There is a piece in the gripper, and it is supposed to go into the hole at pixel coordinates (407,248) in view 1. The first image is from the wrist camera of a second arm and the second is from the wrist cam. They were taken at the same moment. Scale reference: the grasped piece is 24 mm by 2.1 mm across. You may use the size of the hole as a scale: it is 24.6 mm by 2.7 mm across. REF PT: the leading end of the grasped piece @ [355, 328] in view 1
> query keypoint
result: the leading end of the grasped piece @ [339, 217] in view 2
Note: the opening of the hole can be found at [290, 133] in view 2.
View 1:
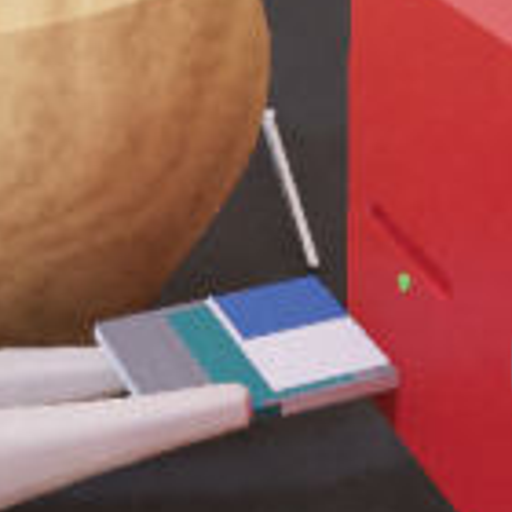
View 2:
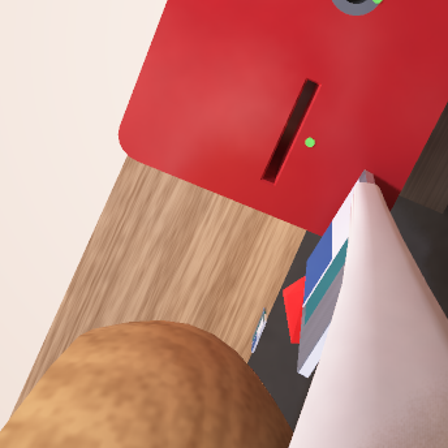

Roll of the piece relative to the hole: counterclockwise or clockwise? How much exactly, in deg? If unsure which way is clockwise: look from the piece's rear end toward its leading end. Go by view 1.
7 deg clockwise
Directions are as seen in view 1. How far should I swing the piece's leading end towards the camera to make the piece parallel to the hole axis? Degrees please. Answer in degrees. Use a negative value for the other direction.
6
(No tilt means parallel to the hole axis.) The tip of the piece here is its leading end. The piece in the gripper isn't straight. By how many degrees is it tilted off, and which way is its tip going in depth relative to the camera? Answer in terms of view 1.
6°, tip away from the camera
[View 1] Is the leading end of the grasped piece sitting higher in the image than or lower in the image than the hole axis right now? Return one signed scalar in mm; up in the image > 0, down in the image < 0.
-8.9
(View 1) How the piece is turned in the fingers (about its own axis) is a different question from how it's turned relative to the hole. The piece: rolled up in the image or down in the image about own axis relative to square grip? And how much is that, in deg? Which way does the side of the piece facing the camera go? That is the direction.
21 deg down
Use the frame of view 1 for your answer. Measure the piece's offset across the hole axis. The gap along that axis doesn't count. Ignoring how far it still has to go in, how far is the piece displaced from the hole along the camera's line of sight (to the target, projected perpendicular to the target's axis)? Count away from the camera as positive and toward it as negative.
+19.5 mm
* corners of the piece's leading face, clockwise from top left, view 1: [315, 275], [400, 372], [398, 386], [314, 288]
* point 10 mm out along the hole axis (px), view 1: [329, 260]
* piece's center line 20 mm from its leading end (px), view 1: [216, 361]
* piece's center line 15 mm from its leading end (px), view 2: [341, 254]
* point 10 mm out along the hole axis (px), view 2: [283, 153]
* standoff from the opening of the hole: 1.5 mm
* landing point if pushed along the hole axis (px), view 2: [339, 213]
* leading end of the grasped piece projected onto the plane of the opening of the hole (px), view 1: [365, 326]
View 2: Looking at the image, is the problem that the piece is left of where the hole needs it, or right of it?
It's right of it.
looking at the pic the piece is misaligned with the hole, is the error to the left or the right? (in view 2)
to the right
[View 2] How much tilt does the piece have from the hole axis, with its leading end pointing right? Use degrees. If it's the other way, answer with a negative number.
-2
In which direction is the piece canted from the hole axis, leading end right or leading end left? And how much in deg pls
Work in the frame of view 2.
2 deg left
